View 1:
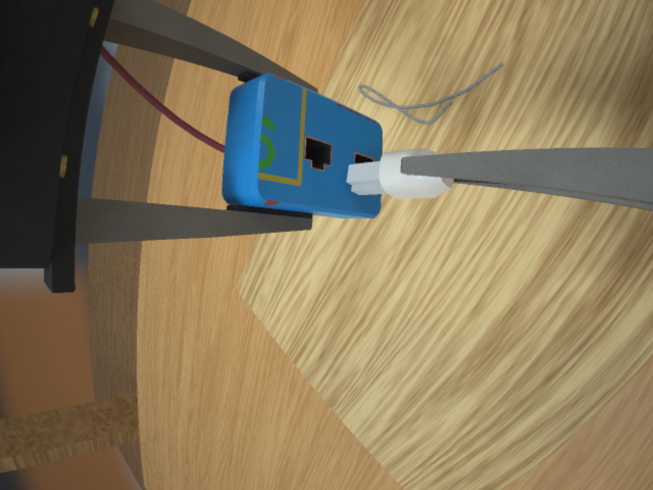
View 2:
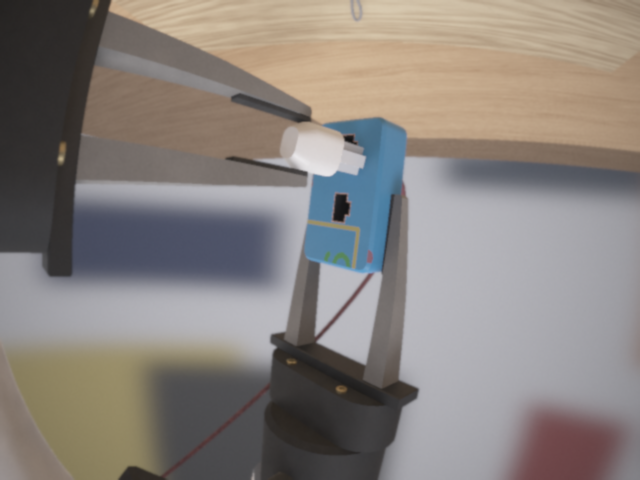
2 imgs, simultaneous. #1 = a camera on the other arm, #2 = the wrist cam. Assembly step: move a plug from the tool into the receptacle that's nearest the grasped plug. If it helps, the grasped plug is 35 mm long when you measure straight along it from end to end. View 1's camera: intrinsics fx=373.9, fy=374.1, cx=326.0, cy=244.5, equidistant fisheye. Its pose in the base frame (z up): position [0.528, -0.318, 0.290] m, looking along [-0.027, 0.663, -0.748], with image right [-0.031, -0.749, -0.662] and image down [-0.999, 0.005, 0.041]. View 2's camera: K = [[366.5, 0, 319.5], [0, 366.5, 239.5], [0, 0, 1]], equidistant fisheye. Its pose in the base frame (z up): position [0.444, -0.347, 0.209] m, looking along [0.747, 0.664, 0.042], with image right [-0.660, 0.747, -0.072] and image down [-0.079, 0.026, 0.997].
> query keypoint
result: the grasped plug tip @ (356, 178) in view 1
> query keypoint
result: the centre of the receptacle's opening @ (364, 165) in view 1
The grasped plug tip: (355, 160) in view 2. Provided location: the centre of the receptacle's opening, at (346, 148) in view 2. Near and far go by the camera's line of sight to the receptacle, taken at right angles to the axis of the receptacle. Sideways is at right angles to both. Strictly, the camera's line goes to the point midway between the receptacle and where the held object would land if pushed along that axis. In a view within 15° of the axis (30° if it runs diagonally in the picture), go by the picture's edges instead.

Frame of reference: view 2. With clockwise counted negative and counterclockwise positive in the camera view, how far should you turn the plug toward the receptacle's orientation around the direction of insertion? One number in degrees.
+9.7°
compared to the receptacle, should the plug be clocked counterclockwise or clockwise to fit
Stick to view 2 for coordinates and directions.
counterclockwise
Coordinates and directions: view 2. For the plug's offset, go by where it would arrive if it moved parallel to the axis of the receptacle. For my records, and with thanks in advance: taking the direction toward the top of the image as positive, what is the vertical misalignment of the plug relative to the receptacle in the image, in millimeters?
-3.9 mm
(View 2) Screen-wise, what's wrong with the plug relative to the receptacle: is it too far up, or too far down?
It's too far down on the screen.
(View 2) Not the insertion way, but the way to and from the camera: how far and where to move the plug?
7.0 mm farther from the camera
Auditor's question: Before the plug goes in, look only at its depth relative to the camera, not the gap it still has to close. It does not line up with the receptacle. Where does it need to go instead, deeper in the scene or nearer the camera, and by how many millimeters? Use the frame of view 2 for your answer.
Deeper in the scene, 7.0 mm
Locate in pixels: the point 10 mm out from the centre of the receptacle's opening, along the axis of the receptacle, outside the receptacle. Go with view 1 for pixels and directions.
(387, 163)
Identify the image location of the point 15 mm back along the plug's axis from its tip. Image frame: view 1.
(392, 175)
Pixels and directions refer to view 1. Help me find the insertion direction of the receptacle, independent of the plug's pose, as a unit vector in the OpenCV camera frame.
[-0.75, -0.04, 0.66]
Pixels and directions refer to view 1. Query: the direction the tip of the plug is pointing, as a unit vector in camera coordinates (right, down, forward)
[-0.75, -0.04, 0.66]
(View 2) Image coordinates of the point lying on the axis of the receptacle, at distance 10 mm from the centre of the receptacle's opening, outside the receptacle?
(330, 143)
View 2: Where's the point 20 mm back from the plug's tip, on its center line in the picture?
(320, 150)
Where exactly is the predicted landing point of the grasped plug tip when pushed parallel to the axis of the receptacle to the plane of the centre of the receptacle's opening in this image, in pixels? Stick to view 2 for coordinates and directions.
(355, 160)
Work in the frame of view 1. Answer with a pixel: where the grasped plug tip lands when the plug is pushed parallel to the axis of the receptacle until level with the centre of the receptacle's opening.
(355, 178)
